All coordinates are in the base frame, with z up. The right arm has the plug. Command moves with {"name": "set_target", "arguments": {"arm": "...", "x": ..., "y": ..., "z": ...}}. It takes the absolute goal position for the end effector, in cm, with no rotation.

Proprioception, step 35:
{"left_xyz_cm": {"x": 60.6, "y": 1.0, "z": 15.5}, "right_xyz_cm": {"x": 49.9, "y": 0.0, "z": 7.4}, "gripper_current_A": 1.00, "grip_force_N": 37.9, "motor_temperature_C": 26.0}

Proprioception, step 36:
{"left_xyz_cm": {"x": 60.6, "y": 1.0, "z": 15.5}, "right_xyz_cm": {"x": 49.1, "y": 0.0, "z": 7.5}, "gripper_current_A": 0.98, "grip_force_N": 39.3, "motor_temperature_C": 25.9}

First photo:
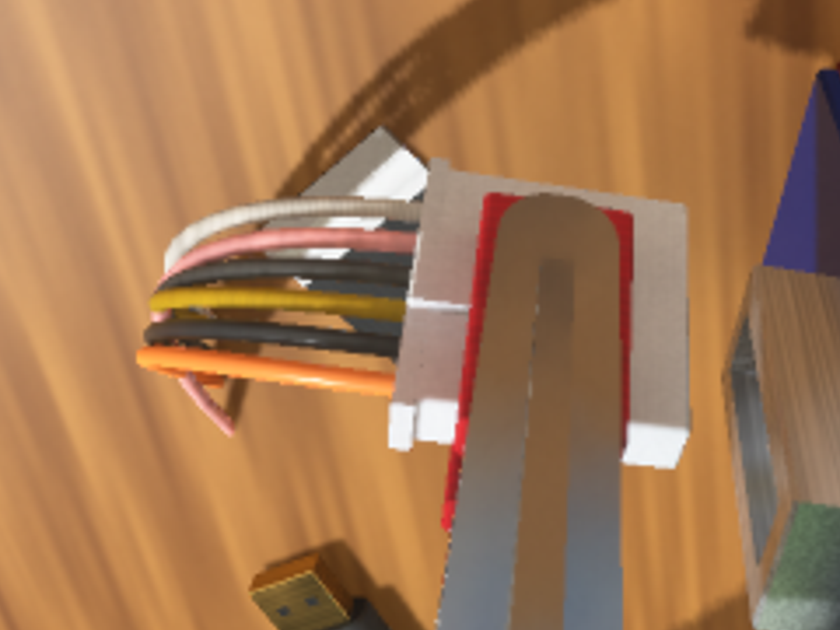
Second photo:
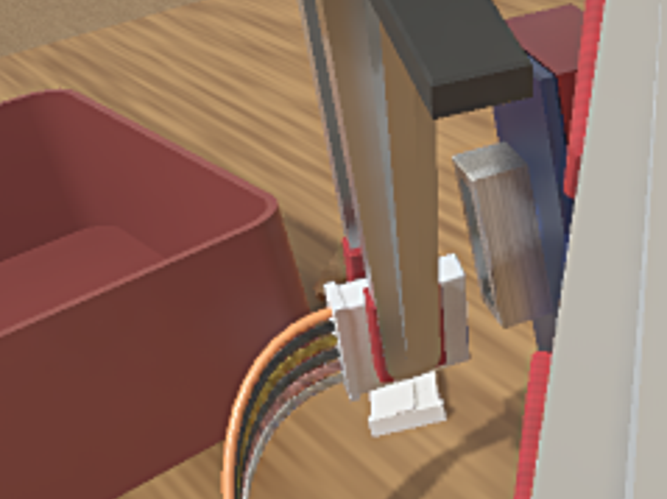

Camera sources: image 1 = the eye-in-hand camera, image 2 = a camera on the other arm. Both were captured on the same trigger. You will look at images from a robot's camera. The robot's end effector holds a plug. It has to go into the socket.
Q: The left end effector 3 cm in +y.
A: {"name": "set_target", "arguments": {"arm": "left", "x": 60.6, "y": 4.0, "z": 15.5}}

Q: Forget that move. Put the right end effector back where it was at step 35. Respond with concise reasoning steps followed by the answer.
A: Now at {"x": 49.1, "y": 0.0, "z": 7.5}
Move by {"x": 0.8, "y": 0.0, "z": -0.1}
x: 49.1 + 0.8 = 49.9
y: 0.0 + 0.0 = 0.0
z: 7.5 - 0.1 = 7.4
=> {"name": "set_target", "arguments": {"arm": "right", "x": 49.9, "y": 0.0, "z": 7.4}}
